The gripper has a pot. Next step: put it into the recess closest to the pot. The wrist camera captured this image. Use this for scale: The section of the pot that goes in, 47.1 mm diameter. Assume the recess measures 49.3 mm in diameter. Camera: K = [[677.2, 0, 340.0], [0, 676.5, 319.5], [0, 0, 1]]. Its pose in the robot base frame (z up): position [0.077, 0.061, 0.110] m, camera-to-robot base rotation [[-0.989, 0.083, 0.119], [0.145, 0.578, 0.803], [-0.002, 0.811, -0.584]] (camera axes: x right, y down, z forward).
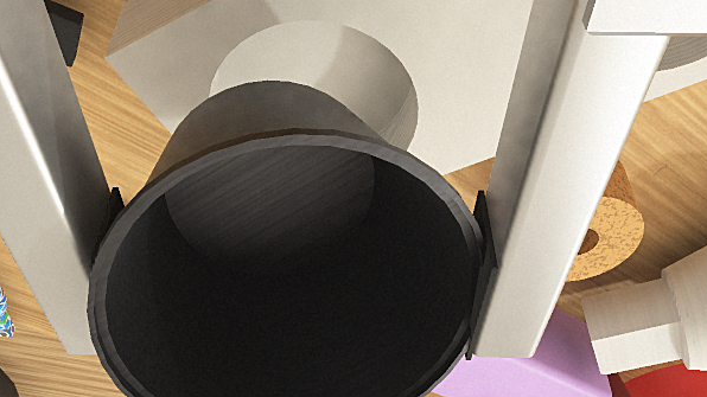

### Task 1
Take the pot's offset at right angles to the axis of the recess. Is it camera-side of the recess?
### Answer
No.
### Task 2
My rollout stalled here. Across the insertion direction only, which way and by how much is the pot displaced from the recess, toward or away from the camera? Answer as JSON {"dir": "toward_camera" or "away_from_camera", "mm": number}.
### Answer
{"dir": "away_from_camera", "mm": 1.0}
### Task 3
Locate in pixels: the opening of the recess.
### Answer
[313, 118]
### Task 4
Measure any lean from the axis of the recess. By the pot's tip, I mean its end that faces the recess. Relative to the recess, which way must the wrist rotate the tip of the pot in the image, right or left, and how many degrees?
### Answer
Right, 9 degrees
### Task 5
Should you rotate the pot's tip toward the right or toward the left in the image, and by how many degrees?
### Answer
Toward the right, 9°
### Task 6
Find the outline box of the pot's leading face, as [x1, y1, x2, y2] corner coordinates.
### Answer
[159, 81, 377, 275]
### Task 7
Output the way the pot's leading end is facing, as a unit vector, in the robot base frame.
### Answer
[0.21, 0.20, -0.96]
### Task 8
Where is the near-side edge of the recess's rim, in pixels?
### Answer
[322, 21]
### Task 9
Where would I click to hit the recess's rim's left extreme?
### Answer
[208, 109]
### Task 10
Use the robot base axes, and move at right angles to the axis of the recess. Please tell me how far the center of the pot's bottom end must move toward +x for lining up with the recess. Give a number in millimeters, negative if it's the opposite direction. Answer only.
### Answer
-8.5
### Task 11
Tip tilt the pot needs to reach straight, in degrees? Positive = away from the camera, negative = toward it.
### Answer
-14°
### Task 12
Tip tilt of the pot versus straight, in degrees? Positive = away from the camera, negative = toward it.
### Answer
+14°
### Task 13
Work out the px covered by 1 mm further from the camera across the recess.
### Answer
3.5
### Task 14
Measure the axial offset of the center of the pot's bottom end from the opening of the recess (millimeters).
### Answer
23.3
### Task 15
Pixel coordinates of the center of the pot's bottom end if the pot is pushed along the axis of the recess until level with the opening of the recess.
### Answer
[277, 119]
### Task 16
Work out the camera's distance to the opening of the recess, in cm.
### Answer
16.7 cm
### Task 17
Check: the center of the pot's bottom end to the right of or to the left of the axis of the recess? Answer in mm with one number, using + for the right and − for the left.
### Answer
-8.5
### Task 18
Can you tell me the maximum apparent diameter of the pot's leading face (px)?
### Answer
218
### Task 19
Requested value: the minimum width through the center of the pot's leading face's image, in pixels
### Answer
193
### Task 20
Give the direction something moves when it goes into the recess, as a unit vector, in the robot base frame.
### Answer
[0.00, 0.00, -1.00]
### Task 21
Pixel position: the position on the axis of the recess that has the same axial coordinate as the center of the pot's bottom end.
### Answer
[311, 187]
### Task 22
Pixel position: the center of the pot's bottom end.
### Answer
[271, 187]
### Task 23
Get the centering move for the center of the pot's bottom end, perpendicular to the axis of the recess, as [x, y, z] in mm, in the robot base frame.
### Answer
[-8.5, 1.1, 0.0]
